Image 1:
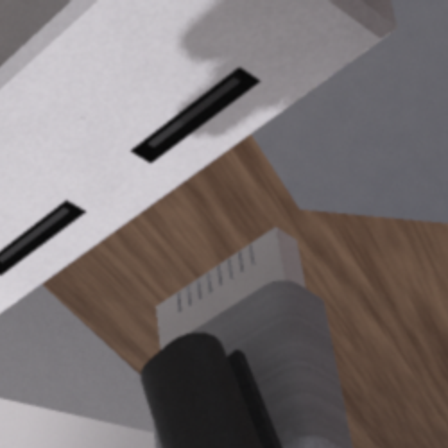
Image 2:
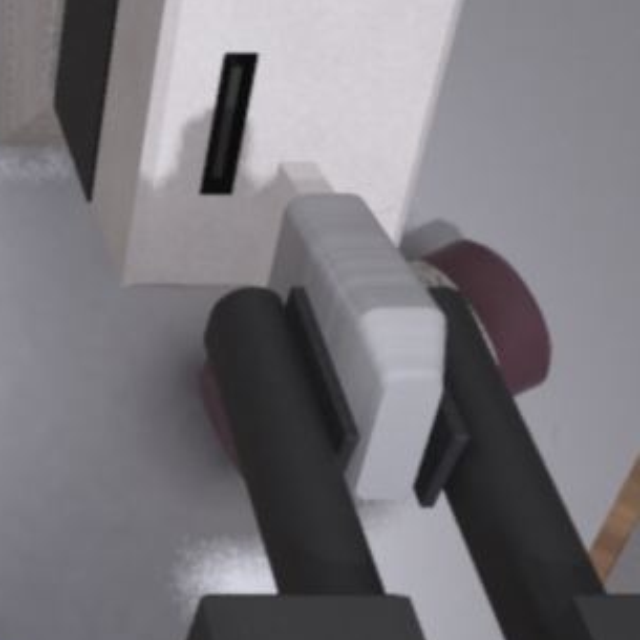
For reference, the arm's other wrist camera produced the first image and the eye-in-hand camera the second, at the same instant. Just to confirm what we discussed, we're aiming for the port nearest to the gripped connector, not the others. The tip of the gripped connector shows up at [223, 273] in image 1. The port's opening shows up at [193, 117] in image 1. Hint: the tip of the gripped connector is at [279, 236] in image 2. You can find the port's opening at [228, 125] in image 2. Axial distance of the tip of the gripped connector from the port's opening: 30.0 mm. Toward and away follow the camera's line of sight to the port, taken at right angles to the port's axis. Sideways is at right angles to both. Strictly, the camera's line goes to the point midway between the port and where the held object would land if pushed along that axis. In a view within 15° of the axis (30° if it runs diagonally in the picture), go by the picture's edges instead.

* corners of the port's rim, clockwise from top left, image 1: [129, 151], [239, 66], [261, 81], [150, 164]
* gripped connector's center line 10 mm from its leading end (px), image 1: [231, 330]
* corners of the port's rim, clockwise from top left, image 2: [224, 52], [259, 52], [232, 195], [198, 194]
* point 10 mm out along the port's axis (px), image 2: [246, 157]
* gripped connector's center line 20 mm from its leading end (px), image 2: [332, 328]
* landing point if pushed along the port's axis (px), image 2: [220, 132]
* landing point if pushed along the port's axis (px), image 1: [202, 115]

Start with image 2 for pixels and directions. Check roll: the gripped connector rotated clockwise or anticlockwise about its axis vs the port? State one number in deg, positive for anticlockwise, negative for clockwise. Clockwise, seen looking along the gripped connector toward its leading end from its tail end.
0.0

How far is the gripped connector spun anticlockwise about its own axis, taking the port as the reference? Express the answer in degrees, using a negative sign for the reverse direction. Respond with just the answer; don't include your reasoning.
0.0

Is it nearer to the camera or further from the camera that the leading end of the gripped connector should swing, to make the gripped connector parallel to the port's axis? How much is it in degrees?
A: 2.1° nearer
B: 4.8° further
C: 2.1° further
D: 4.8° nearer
C

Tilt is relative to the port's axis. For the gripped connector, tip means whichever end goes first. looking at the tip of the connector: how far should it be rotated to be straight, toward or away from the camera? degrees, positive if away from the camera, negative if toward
+2.1°

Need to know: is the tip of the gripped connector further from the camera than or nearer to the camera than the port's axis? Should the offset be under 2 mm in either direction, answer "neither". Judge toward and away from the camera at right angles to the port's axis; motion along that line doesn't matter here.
neither

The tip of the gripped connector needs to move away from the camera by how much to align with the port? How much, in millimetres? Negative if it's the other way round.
-0.3
